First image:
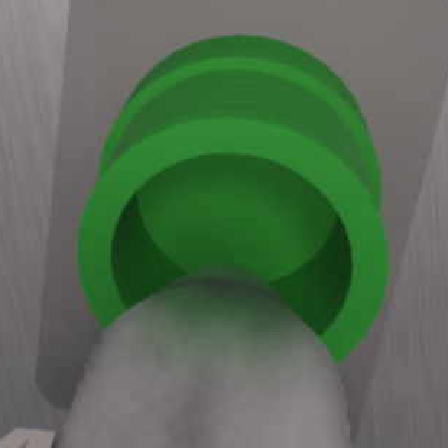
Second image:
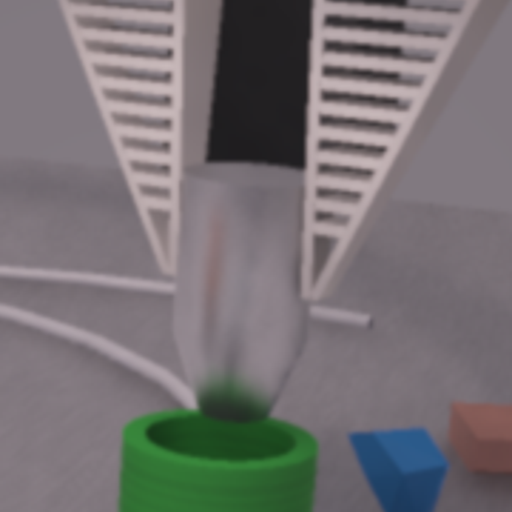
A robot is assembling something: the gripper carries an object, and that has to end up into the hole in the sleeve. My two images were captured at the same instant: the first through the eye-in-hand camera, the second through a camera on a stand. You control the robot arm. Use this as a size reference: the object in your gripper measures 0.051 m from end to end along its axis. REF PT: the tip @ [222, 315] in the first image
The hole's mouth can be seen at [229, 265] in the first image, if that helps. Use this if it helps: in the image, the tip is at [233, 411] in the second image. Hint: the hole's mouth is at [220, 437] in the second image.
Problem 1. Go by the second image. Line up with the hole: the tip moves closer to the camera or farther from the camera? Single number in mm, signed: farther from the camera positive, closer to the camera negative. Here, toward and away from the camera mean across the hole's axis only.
-4.3
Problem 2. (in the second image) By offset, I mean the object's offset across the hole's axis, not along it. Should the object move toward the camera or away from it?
toward
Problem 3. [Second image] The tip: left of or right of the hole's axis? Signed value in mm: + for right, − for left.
2.4
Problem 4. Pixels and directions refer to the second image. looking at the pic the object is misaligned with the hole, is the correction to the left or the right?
to the left
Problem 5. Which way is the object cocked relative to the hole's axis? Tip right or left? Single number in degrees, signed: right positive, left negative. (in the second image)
0
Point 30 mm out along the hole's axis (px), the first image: [213, 418]
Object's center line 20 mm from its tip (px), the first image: [210, 419]
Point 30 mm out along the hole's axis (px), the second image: [230, 300]
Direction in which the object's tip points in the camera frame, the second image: [-0.07, 0.96, 0.29]
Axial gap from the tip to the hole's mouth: 4.6 mm
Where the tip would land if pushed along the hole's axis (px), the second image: [232, 432]
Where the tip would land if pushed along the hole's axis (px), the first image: [224, 296]
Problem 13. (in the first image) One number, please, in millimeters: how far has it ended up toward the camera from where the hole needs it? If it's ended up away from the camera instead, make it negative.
-4.9 mm
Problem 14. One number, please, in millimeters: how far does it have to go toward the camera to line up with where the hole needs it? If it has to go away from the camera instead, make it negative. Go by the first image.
+4.9 mm
